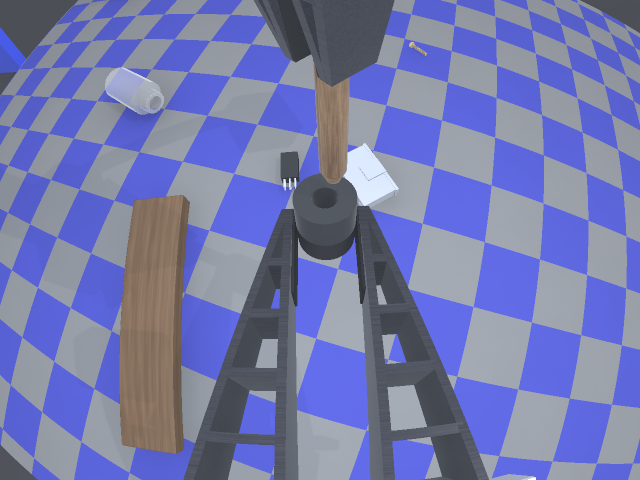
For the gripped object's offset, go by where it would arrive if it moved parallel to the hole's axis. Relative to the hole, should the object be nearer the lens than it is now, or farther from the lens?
Nearer
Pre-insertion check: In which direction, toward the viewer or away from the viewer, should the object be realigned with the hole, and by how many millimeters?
Toward the viewer, 1.7 mm
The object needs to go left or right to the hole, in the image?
Left
